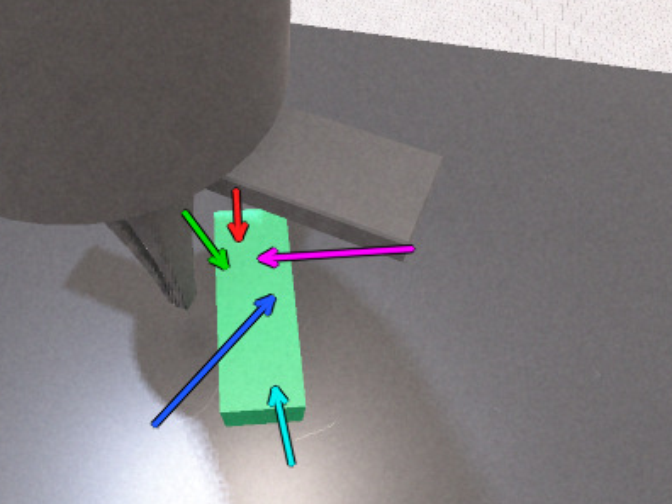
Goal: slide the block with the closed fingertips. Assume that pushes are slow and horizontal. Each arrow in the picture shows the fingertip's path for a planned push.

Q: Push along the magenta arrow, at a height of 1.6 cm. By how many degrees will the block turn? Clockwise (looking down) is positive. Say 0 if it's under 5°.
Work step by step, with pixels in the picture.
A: The push goes from (411, 248) to (261, 258).
In the picture, it goes mostly left.
The center of mass is at (256, 312). Projected to the push's height, it's at (256, 305).
The push's line passes above the center of mass.
Pushing left, above the center of mass, turns it counterclockwise.
Answer: -19
